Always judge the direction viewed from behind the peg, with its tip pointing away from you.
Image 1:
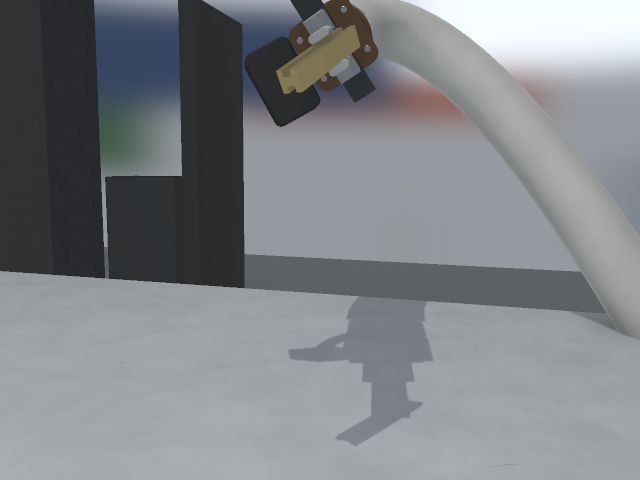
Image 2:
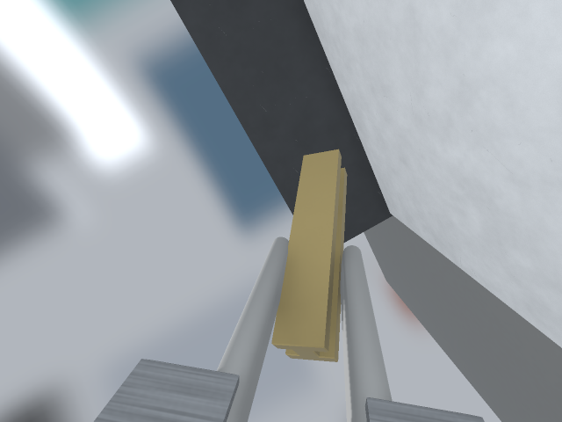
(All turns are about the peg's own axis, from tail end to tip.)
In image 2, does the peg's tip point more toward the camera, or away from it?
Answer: Away
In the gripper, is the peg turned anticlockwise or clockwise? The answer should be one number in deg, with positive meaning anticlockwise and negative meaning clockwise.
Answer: 20
